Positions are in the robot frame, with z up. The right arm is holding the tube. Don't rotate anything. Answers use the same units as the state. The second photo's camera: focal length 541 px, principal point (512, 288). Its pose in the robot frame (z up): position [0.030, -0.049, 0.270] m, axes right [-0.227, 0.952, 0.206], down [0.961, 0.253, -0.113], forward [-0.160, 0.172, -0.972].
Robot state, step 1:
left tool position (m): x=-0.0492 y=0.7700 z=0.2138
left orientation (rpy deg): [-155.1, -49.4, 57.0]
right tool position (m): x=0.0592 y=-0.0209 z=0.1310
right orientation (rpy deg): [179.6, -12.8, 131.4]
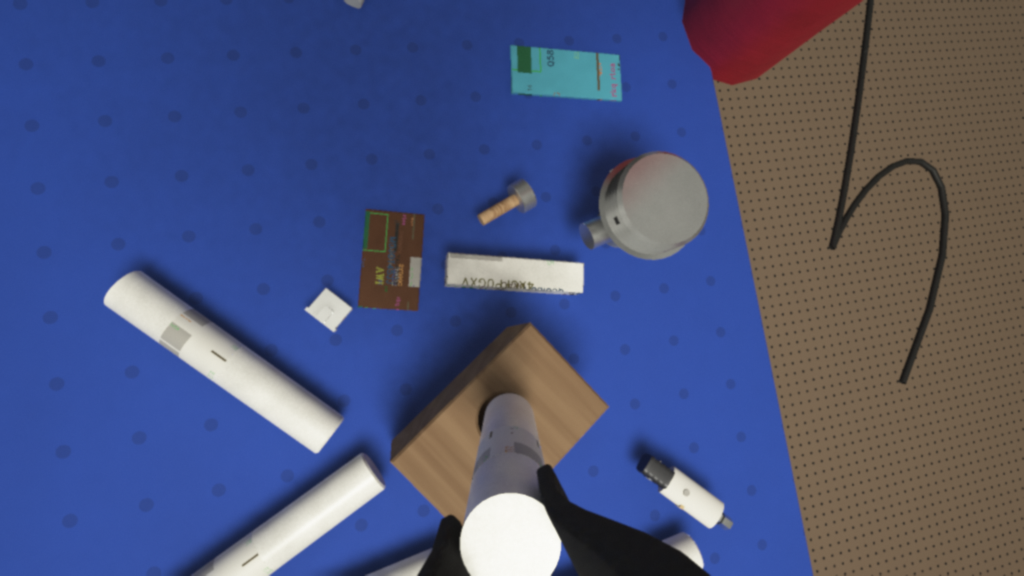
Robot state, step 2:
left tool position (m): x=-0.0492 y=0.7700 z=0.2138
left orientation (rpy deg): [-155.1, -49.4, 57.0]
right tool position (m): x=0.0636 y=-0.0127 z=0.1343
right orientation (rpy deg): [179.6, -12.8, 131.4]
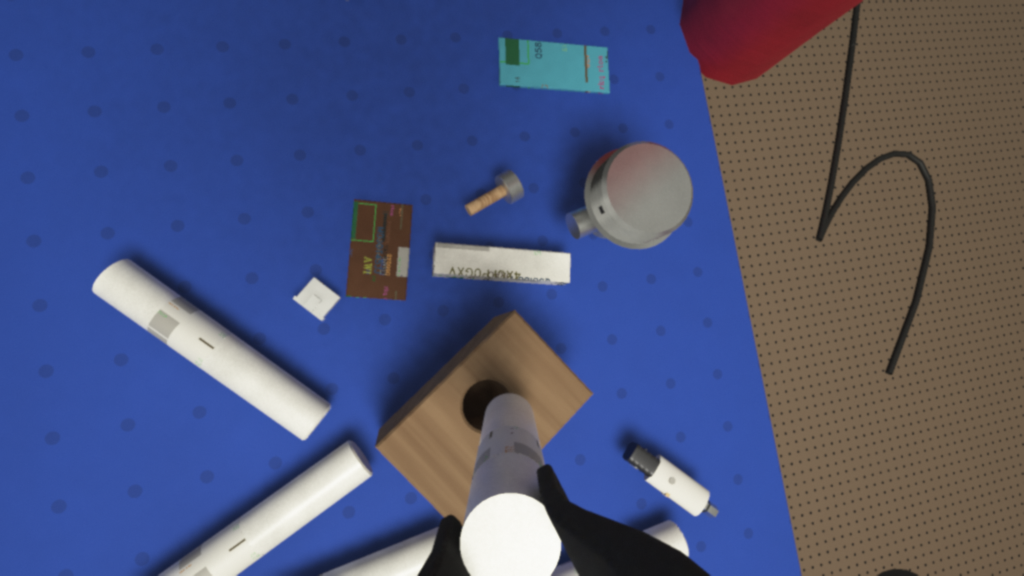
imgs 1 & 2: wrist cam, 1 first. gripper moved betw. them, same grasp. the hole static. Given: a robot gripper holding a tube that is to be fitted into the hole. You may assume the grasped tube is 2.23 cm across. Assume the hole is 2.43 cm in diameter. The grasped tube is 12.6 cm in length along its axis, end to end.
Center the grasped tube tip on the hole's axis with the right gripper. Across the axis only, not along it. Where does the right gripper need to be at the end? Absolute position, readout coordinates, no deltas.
x=0.0613 y=-0.0212 z=0.1343

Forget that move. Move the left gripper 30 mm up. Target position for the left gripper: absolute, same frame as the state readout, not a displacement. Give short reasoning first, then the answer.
Now at x=-0.0492 y=0.7700 z=0.2138
Move by x=0.0000 y=0.0000 z=0.0300
x: -0.0492 + 0.0000 = -0.0492
y: 0.7700 + 0.0000 = 0.7700
z: 0.2138 + 0.0300 = 0.2438
So: x=-0.0492 y=0.7700 z=0.2438

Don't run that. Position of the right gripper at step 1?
x=0.0592 y=-0.0209 z=0.1310

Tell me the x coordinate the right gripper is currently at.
0.0636 m
